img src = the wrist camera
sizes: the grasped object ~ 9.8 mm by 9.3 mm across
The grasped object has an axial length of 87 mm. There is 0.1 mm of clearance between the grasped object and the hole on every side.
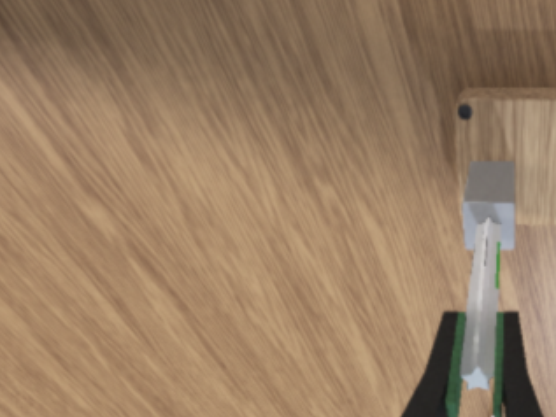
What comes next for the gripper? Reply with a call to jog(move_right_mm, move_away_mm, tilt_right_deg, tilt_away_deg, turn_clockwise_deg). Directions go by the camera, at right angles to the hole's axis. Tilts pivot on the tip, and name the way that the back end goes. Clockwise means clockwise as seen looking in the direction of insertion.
jog(0.0, 0.0, 0, 0, 0)
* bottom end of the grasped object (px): (489, 227)
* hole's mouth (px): (489, 227)
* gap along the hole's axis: 0.1 mm
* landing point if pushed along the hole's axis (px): (489, 227)
